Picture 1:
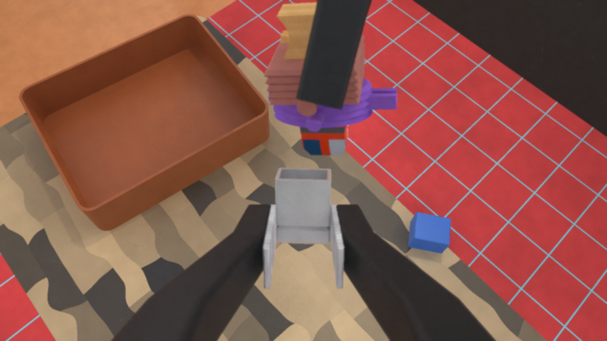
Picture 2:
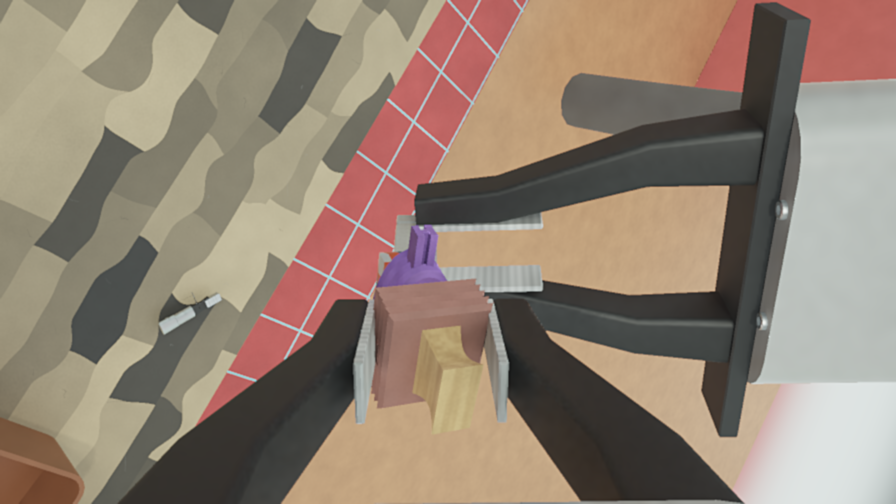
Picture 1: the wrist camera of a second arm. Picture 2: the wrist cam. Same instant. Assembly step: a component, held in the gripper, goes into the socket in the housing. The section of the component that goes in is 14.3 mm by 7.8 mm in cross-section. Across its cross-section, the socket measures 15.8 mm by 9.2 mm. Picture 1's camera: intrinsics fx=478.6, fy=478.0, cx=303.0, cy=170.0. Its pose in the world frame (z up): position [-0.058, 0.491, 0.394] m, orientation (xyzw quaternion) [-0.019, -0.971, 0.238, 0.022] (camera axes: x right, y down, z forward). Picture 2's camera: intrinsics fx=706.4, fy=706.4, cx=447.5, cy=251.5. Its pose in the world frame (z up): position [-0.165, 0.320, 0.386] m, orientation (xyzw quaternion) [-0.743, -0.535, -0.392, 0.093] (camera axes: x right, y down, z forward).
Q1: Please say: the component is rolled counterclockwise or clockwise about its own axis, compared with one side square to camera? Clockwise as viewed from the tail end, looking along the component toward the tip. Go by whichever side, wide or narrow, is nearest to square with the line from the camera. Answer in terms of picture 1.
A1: Clockwise

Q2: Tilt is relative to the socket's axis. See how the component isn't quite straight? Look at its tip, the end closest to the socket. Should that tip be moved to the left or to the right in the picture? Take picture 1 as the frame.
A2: Left

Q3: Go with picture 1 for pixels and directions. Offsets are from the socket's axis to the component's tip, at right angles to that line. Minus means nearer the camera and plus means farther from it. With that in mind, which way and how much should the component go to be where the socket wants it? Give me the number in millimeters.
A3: -6.6 mm

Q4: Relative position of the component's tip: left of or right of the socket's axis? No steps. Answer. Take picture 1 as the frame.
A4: Right

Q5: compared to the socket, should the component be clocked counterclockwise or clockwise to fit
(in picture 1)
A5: counterclockwise

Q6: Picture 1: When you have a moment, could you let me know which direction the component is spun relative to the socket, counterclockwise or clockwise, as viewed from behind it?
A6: Clockwise

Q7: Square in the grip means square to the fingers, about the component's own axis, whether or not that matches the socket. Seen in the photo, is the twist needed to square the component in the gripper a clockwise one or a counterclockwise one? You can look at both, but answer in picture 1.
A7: It's a counterclockwise twist.

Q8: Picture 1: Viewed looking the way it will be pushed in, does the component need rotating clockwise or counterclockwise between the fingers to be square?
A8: counterclockwise

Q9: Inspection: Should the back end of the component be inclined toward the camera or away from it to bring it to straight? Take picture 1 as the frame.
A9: The back end should be inclined 19° away from the camera.

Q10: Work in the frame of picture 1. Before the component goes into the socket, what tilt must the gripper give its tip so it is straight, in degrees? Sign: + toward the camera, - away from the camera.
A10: +19°
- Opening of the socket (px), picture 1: [303, 174]
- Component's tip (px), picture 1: [326, 150]
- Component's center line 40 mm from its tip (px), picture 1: [314, 40]
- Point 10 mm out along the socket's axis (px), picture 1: [303, 145]
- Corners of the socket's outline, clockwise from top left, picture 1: [281, 169], [327, 169], [326, 179], [278, 178]
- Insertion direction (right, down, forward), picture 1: [0.01, 0.94, 0.35]
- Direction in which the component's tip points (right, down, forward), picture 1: [0.12, 0.77, 0.63]
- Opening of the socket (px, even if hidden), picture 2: [415, 280]
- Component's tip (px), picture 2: [388, 268]
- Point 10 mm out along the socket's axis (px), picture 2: [414, 300]
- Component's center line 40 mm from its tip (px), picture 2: [441, 369]
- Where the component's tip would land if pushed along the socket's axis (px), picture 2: [389, 256]
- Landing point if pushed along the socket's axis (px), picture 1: [326, 167]

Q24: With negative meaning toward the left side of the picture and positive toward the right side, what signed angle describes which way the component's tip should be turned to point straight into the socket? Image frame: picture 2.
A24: +20°

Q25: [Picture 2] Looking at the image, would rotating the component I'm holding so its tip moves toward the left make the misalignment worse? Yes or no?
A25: Yes
